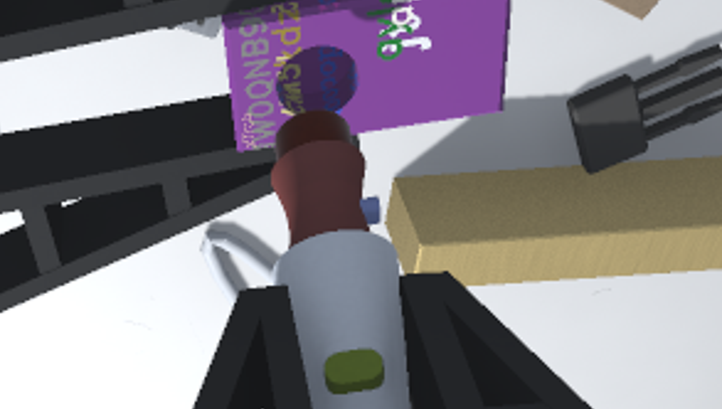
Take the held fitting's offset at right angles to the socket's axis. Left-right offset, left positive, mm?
2 mm
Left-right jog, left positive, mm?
-2 mm
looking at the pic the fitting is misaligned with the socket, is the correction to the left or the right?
to the right
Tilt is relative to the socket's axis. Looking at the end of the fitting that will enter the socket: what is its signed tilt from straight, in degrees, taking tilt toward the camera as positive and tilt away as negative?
14°
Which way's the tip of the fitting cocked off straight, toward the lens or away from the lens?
Toward
